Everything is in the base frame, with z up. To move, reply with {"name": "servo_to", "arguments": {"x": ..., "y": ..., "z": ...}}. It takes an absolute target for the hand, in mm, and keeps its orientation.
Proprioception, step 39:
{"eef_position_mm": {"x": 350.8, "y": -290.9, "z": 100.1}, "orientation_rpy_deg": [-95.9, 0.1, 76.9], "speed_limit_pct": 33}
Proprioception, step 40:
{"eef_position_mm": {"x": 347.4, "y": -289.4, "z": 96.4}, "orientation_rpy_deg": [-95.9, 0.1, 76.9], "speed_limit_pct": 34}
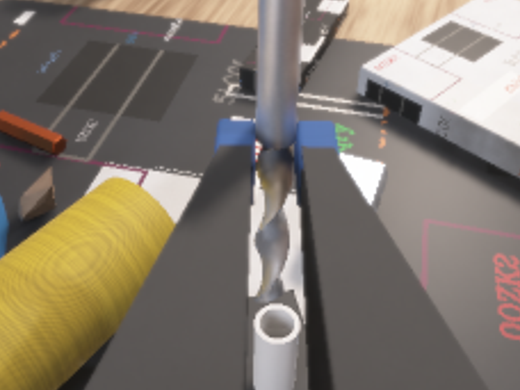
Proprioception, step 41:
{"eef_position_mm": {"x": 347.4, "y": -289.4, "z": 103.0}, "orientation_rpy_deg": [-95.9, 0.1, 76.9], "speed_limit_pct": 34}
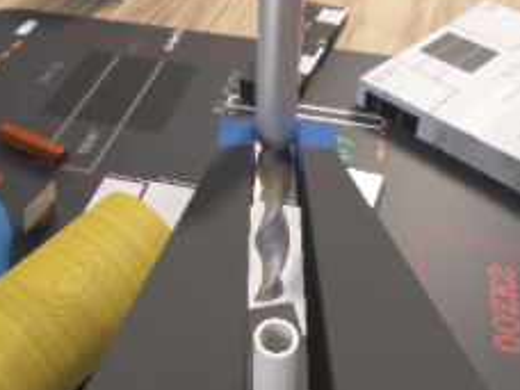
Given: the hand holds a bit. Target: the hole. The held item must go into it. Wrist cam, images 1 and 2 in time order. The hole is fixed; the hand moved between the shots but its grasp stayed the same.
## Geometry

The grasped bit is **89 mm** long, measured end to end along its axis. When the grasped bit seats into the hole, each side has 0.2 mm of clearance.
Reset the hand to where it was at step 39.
{"name": "servo_to", "arguments": {"x": 350.8, "y": -290.9, "z": 100.1}}

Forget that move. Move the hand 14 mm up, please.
{"name": "servo_to", "arguments": {"x": 347.4, "y": -289.4, "z": 117.0}}

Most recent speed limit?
34%
